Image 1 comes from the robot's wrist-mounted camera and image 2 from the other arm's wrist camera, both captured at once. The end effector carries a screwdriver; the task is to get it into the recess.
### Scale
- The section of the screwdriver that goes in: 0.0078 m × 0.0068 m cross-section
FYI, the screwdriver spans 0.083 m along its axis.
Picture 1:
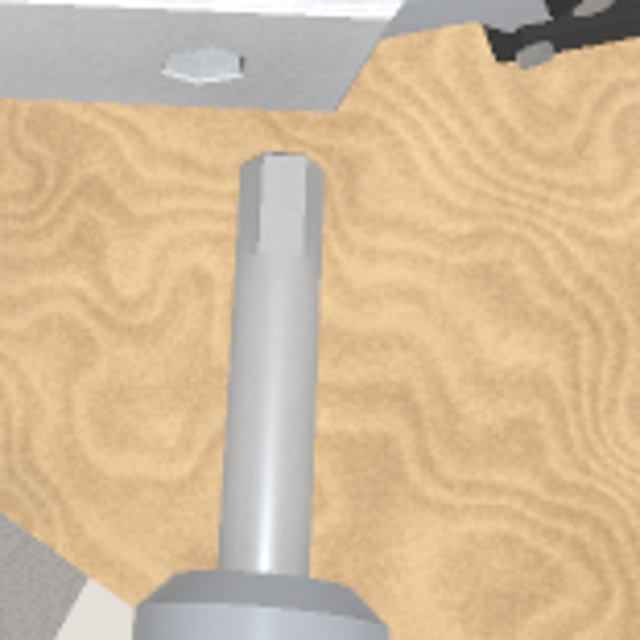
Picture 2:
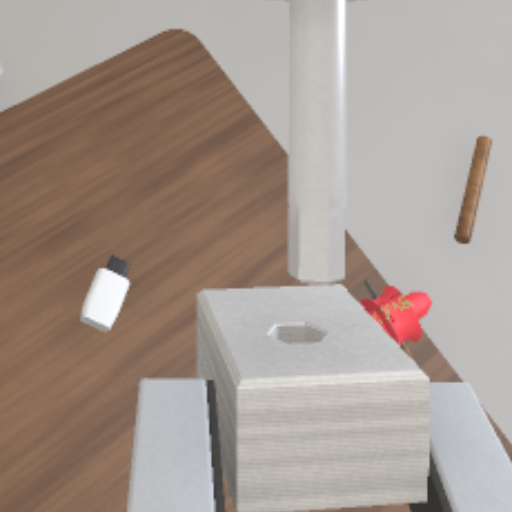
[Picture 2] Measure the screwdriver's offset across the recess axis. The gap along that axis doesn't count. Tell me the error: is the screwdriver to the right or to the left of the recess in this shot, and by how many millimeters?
To the right, 2.8 millimeters
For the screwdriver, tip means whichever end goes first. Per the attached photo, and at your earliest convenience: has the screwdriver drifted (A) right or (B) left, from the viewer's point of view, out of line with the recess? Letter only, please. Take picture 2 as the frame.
A
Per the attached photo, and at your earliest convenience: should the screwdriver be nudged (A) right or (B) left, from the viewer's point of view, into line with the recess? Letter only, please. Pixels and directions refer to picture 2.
B
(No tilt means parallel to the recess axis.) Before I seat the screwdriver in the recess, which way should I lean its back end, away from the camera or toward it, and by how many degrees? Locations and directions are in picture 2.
Toward the camera, by 4 degrees.
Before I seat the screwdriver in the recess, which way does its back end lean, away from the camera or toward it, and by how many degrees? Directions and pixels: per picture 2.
Away from the camera, by 4 degrees.
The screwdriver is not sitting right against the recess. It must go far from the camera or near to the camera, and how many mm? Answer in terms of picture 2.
Far from the camera, by 6.6 mm.
